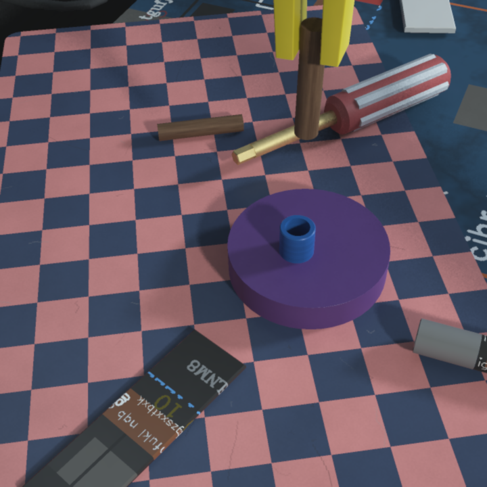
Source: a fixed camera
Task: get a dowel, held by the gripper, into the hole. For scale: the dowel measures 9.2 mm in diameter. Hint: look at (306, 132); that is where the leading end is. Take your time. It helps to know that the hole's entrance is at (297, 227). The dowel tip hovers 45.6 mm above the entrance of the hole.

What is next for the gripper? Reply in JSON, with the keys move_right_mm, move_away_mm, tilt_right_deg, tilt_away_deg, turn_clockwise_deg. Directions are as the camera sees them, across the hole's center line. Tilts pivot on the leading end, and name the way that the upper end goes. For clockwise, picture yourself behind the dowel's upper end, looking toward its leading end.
{"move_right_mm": -1.4, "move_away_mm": -5.9, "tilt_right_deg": -1, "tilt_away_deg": 0, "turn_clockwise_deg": 0}

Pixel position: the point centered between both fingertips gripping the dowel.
(312, 50)

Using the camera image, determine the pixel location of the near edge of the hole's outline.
(297, 236)

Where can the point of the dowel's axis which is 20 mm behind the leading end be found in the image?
(309, 88)

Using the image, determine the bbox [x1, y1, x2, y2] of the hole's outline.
[285, 218, 310, 236]

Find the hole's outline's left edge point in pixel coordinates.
(285, 226)

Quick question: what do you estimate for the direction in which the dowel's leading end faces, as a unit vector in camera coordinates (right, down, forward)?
[0.00, 0.68, 0.74]

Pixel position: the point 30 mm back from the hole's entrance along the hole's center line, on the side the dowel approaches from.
(300, 173)

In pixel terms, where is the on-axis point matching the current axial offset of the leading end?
(301, 142)

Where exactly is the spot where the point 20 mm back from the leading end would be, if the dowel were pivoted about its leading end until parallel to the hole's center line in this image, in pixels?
(308, 88)

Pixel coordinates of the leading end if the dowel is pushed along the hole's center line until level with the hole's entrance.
(301, 217)
